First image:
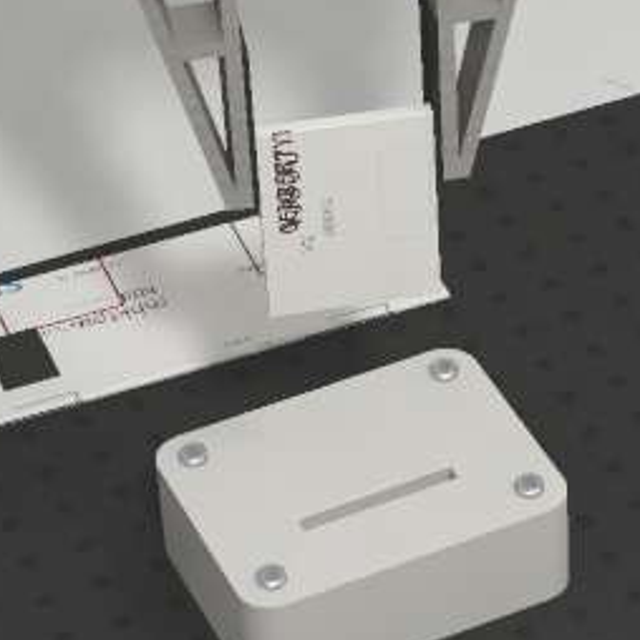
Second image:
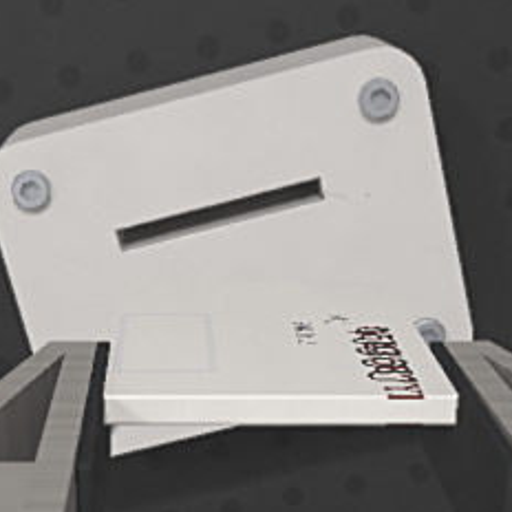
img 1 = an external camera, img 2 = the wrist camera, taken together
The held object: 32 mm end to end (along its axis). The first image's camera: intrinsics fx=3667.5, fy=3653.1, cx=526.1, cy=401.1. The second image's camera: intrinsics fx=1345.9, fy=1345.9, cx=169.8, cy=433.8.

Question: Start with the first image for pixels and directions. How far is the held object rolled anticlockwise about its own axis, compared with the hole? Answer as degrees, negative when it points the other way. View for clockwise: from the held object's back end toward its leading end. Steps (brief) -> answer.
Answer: Across its leading end, its midline runs from (269, 313) to (439, 288)
Matched to the hole, that would run from (275, 327) to (432, 275)
So it's rolled about 15° clockwise
So: -15
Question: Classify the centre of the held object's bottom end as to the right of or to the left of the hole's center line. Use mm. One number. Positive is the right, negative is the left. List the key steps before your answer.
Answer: Leading end at (354, 301), hole at (377, 497)
Gap along the axis ≈ 38.6 mm
Pushed straight in, it lands at (367, 501)
Its miss has a component of 10.8 px to the left
Scale that way ≈ 6.85 px/mm
Offset = 10.8 / 6.85 = 1.6 mm
So: -1.6
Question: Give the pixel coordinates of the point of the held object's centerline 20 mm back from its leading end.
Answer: (347, 189)
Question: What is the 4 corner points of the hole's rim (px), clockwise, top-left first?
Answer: (297, 518), (449, 465), (457, 476), (304, 530)
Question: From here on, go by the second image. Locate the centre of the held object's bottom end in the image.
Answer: (253, 293)
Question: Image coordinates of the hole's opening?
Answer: (220, 215)
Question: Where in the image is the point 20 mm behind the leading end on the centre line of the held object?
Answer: (268, 358)
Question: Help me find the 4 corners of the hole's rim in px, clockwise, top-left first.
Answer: (115, 231), (320, 178), (325, 200), (121, 252)
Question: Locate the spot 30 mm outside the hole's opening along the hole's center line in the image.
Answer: (230, 276)
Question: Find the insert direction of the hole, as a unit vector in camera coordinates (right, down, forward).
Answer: [0.00, -0.35, 0.94]
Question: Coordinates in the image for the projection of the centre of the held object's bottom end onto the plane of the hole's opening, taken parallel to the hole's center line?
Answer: (234, 211)
